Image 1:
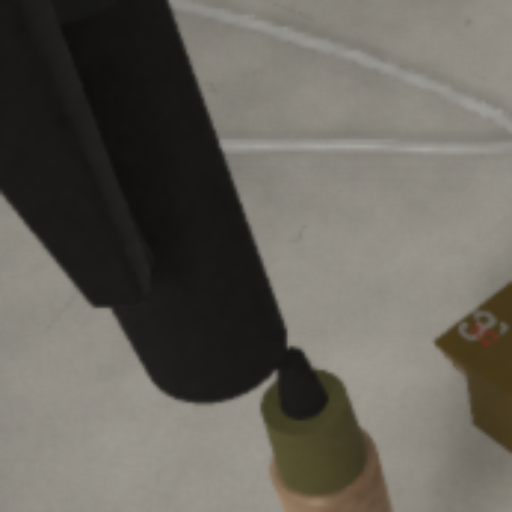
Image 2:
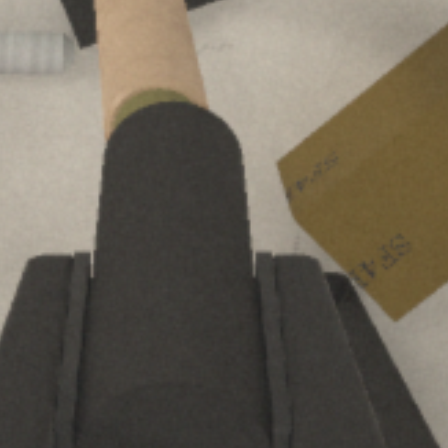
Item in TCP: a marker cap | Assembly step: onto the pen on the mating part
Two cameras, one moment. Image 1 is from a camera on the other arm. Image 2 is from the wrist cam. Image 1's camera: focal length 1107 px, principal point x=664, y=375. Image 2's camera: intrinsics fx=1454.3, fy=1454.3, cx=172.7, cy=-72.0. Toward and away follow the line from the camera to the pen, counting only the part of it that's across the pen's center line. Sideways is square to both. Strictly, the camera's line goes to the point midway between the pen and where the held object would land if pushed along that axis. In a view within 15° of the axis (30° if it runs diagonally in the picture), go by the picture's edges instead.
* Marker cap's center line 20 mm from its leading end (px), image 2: x=173, y=274
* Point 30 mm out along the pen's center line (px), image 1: x=213, y=125
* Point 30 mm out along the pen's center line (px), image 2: x=197, y=394
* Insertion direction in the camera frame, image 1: [-0.05, 0.63, 0.78]
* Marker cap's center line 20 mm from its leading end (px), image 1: x=155, y=211
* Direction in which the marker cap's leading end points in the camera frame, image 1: [-0.06, 0.57, 0.82]
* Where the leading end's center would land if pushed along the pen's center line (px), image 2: x=171, y=152
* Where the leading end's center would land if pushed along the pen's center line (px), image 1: x=223, y=363
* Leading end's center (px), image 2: x=173, y=163
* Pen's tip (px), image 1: x=290, y=358
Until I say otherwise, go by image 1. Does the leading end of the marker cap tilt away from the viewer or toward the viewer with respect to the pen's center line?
Away
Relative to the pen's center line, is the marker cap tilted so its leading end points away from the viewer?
Yes
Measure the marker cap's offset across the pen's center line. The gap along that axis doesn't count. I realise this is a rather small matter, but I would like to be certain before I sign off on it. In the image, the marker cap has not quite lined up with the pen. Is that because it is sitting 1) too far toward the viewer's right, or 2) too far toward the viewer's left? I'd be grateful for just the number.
2
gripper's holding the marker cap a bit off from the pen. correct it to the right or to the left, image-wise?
to the right
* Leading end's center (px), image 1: x=217, y=348
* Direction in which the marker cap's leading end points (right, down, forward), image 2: [0.00, -0.32, 0.95]
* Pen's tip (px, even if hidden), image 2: x=170, y=210
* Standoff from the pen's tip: 2.5 mm
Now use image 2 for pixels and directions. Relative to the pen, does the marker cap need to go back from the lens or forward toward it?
Back from the lens, 6.5 mm.
